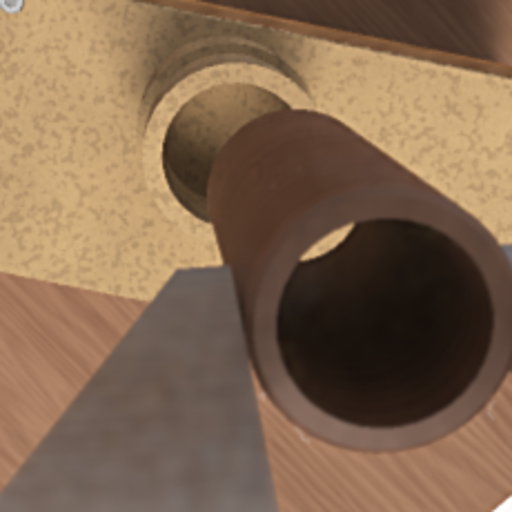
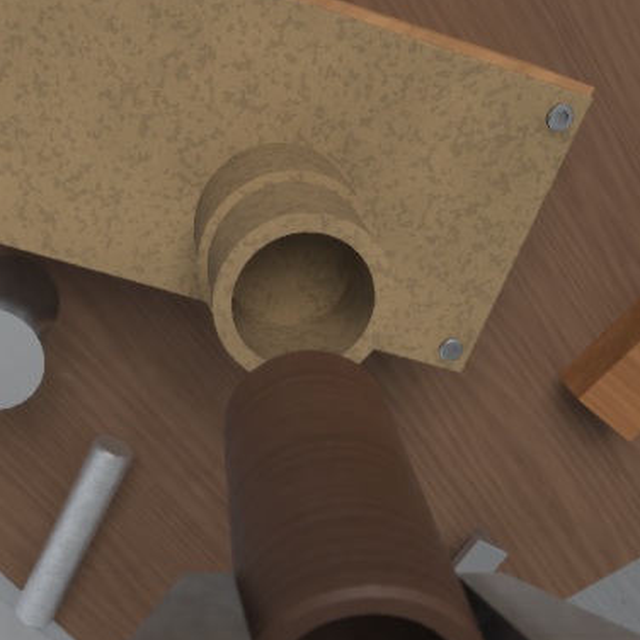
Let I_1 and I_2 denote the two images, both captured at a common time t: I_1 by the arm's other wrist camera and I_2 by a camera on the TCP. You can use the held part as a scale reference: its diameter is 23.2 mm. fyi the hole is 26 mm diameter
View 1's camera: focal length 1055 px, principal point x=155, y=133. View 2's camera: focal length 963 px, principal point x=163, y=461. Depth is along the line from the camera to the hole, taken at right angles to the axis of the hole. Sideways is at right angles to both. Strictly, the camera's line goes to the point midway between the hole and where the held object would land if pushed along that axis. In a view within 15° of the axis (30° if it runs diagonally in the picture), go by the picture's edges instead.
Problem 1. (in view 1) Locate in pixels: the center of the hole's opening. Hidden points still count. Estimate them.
x=235, y=156
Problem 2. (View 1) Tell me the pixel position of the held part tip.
x=293, y=194
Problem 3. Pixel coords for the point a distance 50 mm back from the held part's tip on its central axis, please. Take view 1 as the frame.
x=374, y=310
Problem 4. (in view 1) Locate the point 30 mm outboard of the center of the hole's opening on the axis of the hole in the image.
x=247, y=190
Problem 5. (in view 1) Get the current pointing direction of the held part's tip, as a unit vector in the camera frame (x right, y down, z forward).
[-0.01, -0.14, 0.99]
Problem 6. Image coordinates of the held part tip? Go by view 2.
x=305, y=426
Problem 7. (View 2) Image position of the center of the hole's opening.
x=303, y=302
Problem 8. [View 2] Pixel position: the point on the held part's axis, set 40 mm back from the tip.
x=344, y=599
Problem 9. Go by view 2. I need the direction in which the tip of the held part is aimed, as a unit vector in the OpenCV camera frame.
[0.03, -0.49, 0.87]
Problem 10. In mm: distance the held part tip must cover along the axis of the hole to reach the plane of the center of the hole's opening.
45.2 mm
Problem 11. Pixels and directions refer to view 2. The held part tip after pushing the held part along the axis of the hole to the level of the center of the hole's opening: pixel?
x=273, y=313
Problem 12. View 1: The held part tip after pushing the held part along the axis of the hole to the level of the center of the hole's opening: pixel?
x=264, y=142
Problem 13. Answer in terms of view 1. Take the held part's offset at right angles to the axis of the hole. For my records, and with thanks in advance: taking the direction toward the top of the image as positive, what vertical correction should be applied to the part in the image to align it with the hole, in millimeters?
-2.5 mm
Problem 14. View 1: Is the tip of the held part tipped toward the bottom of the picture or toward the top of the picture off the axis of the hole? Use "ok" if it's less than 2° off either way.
ok
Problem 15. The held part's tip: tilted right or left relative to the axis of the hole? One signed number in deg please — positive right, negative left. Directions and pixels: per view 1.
-1.4
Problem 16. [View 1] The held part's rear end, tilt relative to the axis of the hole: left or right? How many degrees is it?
Right, 1.4°
